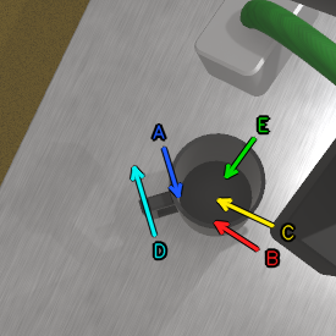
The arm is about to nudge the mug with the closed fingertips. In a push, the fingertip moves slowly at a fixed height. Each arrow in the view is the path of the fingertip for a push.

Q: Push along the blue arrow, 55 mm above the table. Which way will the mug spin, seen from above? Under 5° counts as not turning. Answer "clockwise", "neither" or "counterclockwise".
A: counterclockwise
